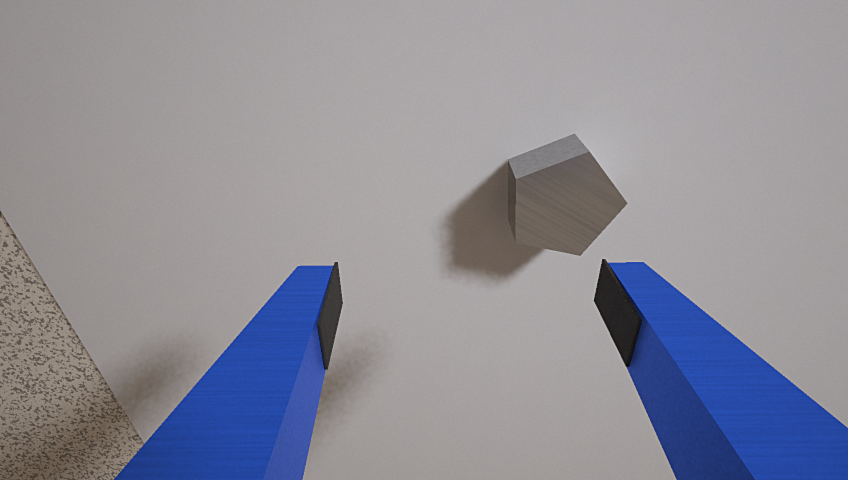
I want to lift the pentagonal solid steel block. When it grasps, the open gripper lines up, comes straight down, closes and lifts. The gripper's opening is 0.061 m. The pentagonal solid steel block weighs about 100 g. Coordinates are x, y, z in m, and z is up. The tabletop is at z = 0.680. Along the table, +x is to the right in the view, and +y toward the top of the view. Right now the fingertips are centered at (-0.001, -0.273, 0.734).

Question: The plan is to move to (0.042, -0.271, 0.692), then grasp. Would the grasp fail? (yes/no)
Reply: no
